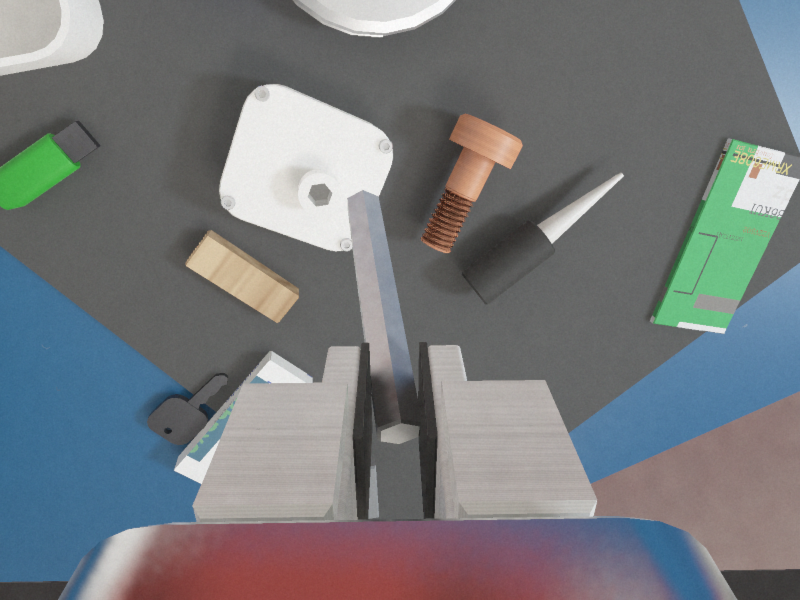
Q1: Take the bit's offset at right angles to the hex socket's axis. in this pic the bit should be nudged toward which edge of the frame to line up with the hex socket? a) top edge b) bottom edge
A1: b
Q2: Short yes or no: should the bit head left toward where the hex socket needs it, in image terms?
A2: Yes
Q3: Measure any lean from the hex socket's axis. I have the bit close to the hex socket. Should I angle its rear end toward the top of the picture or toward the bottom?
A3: Top
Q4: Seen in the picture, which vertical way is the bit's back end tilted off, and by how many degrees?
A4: Down, 26°
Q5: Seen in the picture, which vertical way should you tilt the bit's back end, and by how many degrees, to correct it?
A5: Up, 26°
